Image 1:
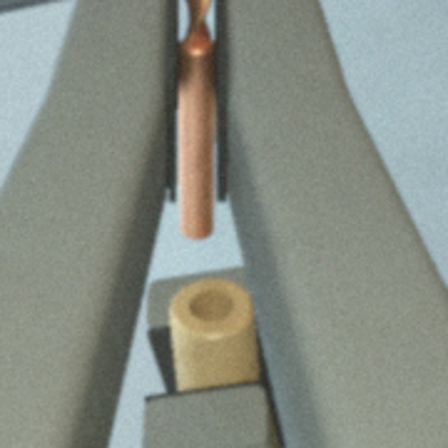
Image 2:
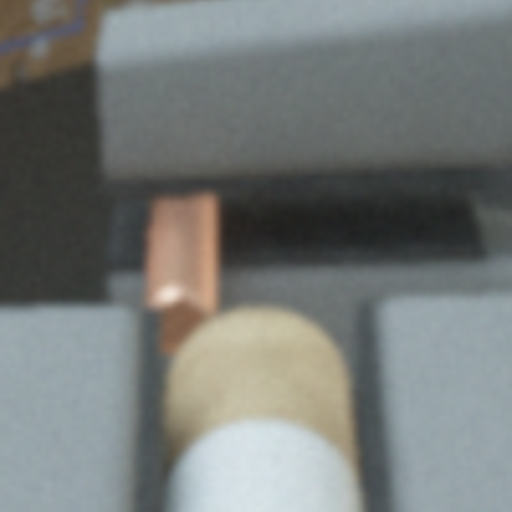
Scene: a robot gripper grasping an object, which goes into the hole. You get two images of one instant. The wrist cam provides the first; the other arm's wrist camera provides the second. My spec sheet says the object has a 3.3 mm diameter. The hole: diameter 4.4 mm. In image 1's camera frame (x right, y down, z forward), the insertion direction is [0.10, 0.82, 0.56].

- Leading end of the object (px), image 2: (178, 323)
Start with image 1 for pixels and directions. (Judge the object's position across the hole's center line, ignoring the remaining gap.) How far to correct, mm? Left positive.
-0.7 mm
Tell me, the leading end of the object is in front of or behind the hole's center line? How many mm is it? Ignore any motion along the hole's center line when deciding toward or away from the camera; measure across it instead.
3.7 mm behind
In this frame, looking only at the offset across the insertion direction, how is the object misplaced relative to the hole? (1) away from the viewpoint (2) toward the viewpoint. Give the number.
1
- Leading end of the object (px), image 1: (197, 231)
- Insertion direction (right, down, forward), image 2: [-0.02, 0.46, -0.89]
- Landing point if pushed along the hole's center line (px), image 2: (176, 374)
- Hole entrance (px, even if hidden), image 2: (257, 390)
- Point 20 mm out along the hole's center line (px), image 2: (252, 242)
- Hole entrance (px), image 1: (211, 305)
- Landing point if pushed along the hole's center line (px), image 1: (201, 279)
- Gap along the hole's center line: 6.3 mm
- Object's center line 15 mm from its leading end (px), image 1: (196, 106)
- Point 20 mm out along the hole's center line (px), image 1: (196, 142)
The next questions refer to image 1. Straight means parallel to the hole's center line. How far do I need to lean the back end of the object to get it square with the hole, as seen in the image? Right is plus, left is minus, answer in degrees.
-4°
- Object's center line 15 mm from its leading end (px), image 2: (182, 238)
